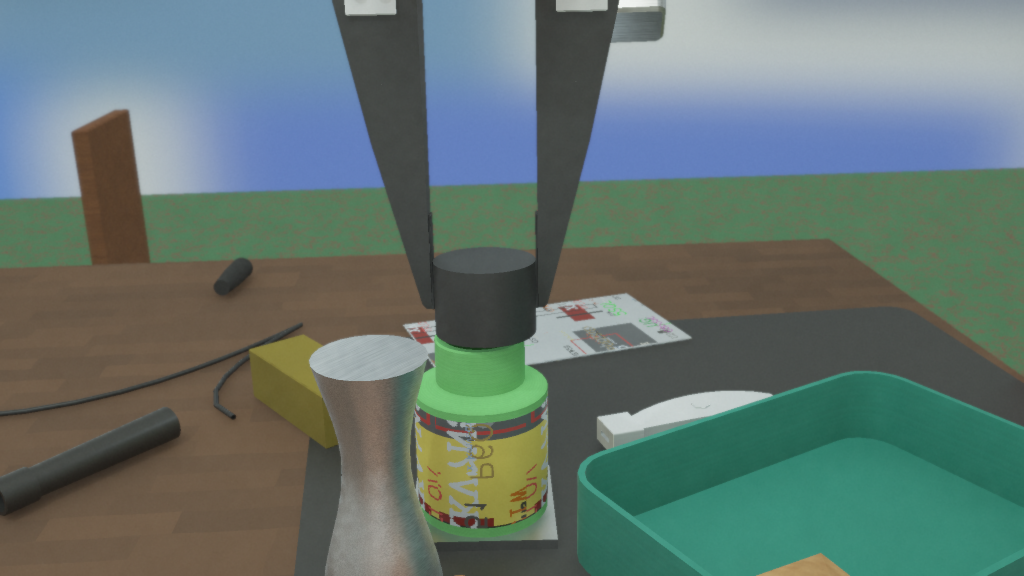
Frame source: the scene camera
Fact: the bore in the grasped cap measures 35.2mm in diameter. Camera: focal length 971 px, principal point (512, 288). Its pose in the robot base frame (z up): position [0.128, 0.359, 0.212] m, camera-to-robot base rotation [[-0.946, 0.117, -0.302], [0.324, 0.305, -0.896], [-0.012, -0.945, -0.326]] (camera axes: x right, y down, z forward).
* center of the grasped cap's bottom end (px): (486, 331)
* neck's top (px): (479, 335)
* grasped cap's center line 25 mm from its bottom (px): (484, 267)
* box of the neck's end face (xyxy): [436, 320, 522, 352]
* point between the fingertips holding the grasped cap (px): (485, 305)
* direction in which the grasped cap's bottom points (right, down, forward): [0.02, 0.96, 0.29]
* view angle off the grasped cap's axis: 71°
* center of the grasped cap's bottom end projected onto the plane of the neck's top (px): (486, 334)
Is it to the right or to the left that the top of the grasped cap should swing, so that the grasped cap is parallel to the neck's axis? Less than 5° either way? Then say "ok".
ok
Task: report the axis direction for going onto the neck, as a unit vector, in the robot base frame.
[0.00, 0.00, -1.00]
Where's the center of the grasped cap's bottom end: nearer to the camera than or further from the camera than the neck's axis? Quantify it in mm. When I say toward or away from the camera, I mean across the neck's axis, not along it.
further, 0.4 mm
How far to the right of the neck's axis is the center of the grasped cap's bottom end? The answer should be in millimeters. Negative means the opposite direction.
2.6
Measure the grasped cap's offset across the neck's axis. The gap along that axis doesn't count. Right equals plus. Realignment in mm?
-2.6 mm
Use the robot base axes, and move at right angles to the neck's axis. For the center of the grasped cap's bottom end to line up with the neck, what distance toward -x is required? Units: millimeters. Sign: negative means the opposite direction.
-2.6
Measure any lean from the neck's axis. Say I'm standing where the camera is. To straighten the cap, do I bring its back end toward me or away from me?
Toward
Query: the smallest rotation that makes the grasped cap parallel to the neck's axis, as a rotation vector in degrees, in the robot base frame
[-2, 0, 0]
